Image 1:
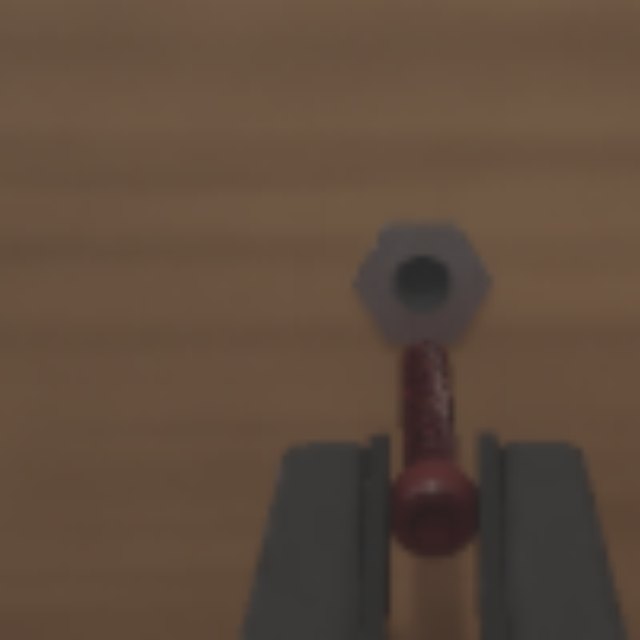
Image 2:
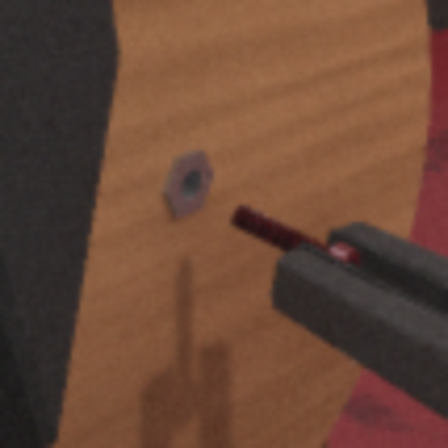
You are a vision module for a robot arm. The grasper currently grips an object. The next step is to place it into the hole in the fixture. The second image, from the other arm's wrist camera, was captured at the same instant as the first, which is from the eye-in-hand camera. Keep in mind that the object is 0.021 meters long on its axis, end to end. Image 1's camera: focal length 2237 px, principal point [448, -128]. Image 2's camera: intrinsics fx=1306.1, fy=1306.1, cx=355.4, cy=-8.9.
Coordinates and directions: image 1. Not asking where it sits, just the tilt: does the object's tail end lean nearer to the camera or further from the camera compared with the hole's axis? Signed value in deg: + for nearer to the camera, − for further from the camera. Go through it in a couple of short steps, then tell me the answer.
If it were straight, the object would be seen about 22° from end-on
It's seen about 31° from end-on
Its tail end leans 31 - 22 = 9° further from the camera, so its tip points nearer to the camera
So: -9
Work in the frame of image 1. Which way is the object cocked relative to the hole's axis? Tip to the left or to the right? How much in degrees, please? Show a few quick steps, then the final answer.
Tip at [424, 361]
20 mm back along its center line: [433, 513]
If it were straight, that would be at [425, 474]
The difference has a component of 8.3 px to the right
At about 14.59 px/mm, that's 8.3 / 14.59 = 0.6 mm
Its tail end leans asin(0.6 / 20) = 2° that way, so its tip points to the left
So: 2° left
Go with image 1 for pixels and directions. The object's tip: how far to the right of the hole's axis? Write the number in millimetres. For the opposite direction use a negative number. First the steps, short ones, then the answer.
Tip at [424, 361], hole at [422, 284]
Gap along the axis ≈ 9.8 mm
Pushed straight in, it lands at [423, 315]
Its miss has a component of 1.4 px to the right
Scale that way ≈ 12.28 px/mm
Offset = 1.4 / 12.28 = 0.1 mm
So: 0.1
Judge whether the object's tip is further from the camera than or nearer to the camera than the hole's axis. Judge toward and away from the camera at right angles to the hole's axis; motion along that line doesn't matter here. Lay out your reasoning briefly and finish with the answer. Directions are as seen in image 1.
Image 1: tip at [424, 361], hole at [422, 284]
Image 2: tip at [238, 215], hole at [191, 184]
Let g be the gap along the axis, d the offset away from image 1's camera, and s the offset to the right in image 1
s ≈ 0.1 mm
In image 1 it looks 5.9 mm out along the axis: 0.35 g + 0.94 d = 5.9
In image 2 it looks 8.5 mm out along the axis: 0.79 g + 0.27 d + 0.55 s = 8.5
Solving: g = 9.8 mm, d = 2.6 mm
So: further
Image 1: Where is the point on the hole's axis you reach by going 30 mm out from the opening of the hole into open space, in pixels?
[423, 439]
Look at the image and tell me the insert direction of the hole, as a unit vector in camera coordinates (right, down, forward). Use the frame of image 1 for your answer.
[-0.01, -0.17, 0.99]
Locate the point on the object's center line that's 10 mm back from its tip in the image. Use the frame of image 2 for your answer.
[289, 240]
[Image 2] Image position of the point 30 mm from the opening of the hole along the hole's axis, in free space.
[344, 234]
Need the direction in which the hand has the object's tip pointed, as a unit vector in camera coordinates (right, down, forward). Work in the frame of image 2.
[-0.82, -0.31, 0.48]
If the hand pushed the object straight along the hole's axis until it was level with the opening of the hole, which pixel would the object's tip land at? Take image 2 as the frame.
[191, 199]
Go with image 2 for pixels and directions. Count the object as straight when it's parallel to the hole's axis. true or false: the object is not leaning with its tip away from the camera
true
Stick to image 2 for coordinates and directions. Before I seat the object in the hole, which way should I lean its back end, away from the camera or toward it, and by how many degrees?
Toward the camera, by 5 degrees.
